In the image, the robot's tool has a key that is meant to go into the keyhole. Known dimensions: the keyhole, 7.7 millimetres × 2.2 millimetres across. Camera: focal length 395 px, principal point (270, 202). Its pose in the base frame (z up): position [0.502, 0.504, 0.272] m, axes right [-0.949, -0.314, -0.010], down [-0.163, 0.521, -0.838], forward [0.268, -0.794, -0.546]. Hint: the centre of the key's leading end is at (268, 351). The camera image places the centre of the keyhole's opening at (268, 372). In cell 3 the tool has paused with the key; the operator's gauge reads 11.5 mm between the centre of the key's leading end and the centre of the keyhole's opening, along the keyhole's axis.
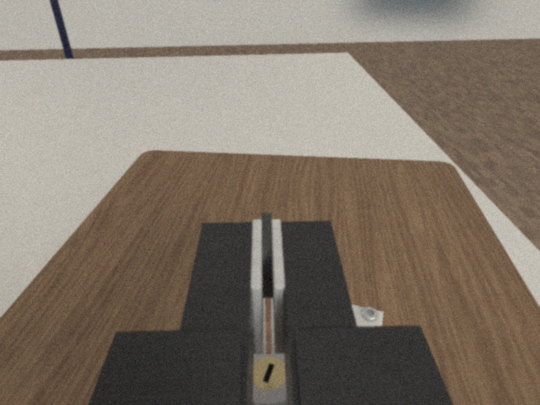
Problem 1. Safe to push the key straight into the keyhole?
Not yet. Roll the key 19° clockwise, as seen from its top. Shift the key 0.5 mm toward the viewer. Then guide it straight in.
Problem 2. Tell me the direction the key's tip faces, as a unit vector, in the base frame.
[0.00, 0.00, -1.00]
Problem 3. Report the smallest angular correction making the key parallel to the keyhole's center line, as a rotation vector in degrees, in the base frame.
[0, 0, 0]
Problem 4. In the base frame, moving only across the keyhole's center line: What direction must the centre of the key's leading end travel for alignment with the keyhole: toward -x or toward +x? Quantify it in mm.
+x, 0.1 mm
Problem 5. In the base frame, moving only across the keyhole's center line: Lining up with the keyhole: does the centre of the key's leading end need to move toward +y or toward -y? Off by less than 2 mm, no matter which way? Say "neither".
neither
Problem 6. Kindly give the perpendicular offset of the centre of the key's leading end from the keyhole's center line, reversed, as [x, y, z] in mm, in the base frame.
[0.1, 0.6, 0.0]
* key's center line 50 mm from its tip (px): (266, 236)
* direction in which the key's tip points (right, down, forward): [0.01, 0.84, 0.55]
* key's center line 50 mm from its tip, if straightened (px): (266, 236)
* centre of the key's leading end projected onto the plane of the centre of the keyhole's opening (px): (269, 371)
